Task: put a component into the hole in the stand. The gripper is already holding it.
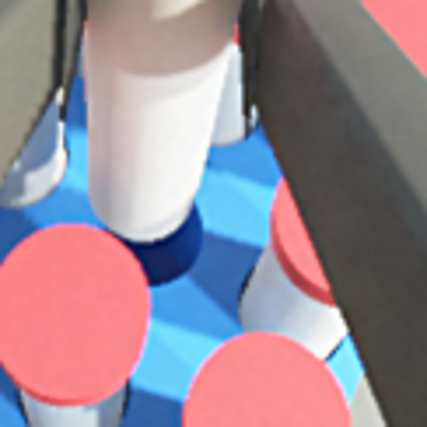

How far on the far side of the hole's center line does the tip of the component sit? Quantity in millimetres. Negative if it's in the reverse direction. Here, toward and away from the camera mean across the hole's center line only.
-3
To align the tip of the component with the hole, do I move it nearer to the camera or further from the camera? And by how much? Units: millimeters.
Further, 3 mm
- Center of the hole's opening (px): [150, 229]
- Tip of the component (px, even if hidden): [141, 184]
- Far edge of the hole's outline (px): [157, 176]
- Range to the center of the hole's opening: 26.0 cm
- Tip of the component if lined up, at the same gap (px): [159, 173]
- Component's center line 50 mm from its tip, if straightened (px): [153, 78]
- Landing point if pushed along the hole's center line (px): [134, 239]
